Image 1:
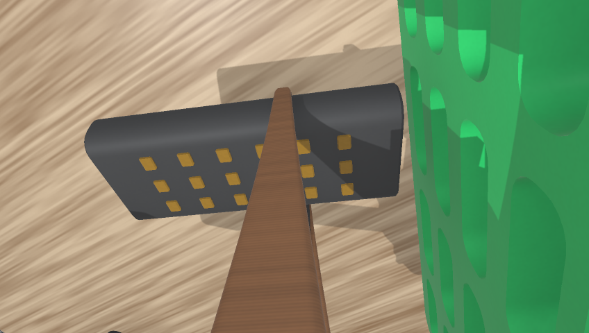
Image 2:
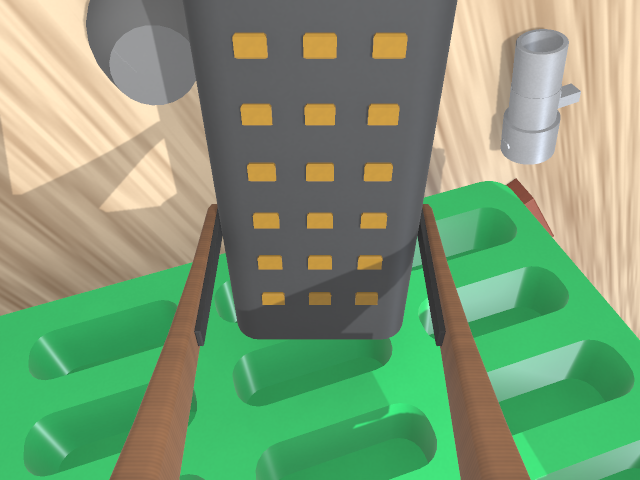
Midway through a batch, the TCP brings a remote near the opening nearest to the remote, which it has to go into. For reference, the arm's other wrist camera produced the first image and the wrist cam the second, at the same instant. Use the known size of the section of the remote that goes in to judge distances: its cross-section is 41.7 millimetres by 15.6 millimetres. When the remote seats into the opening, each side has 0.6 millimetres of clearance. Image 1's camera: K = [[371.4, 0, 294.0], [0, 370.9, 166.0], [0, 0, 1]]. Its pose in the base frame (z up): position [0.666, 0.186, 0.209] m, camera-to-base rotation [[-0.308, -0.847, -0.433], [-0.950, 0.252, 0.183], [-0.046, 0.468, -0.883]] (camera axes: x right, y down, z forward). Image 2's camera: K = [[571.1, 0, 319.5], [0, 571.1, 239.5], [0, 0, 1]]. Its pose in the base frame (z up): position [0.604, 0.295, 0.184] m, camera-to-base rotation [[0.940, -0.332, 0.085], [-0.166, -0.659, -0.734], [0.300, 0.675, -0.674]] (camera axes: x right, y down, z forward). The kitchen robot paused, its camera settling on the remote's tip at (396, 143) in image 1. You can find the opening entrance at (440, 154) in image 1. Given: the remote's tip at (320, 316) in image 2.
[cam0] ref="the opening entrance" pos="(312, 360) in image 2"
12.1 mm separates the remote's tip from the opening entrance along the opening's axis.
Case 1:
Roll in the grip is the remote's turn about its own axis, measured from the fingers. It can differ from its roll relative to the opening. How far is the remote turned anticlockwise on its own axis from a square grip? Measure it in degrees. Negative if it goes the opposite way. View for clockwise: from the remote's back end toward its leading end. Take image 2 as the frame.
0
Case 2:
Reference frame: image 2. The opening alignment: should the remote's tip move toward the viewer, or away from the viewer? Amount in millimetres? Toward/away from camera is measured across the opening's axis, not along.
toward, 5.0 mm
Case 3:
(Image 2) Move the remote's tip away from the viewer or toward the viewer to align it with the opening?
toward
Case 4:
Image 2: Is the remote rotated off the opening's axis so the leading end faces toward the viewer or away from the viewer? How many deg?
toward, 1°
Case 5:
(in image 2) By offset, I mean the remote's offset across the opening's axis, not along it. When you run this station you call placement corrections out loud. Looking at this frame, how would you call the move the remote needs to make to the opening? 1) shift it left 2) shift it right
1
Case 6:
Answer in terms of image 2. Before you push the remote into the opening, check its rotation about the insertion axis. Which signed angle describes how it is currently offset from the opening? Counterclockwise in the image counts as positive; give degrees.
-17°
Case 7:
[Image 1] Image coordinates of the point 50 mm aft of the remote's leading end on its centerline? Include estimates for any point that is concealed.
(244, 160)
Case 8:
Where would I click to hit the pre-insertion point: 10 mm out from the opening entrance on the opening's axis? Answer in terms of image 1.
(407, 160)
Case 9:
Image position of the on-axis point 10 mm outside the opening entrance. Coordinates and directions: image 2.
(309, 339)
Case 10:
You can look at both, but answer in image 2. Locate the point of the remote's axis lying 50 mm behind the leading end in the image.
(320, 158)
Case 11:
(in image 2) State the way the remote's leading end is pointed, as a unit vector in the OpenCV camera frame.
[0.00, 0.70, 0.71]
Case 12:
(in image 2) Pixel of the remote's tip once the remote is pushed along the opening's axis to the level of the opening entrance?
(323, 342)
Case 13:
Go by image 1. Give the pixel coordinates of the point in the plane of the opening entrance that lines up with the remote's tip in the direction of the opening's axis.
(435, 136)
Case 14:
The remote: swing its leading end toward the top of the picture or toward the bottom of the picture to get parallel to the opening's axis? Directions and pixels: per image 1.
up
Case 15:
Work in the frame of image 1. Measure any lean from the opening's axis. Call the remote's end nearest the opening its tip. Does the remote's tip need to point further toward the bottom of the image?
No
